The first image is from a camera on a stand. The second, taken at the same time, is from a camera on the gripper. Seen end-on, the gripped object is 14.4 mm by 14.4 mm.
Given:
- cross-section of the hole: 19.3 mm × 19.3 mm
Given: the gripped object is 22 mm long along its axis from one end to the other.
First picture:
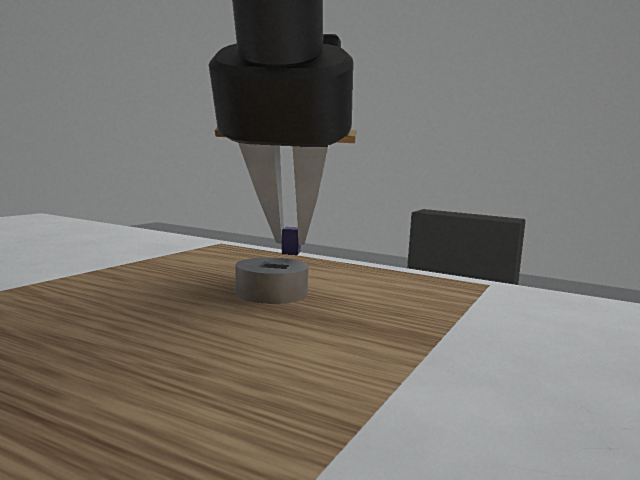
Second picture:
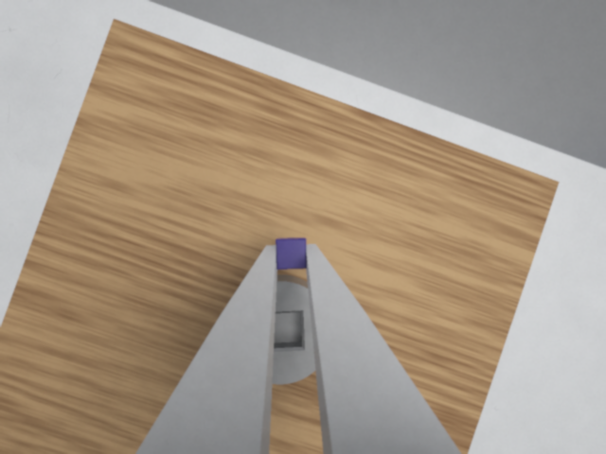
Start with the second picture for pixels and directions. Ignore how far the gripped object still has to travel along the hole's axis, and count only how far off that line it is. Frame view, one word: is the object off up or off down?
up
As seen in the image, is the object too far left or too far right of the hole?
Too far right
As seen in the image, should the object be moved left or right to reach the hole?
Left
